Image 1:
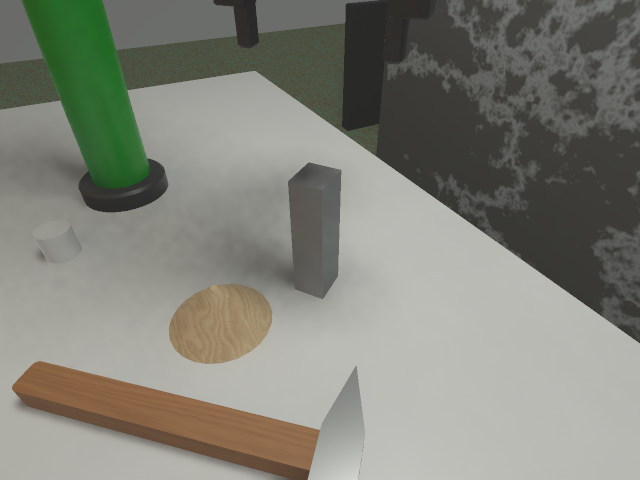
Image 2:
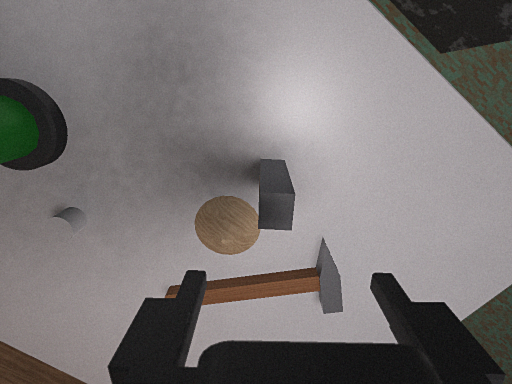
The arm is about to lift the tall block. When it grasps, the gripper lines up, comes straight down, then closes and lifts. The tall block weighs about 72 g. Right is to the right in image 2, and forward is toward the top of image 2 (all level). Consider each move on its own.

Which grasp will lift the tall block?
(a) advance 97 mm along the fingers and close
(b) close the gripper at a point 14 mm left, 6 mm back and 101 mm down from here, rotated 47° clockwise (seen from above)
(a)

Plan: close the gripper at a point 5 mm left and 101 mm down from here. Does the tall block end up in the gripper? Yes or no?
Yes

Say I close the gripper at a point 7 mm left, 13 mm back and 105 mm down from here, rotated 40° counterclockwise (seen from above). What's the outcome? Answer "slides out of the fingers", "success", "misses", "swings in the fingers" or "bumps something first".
slides out of the fingers
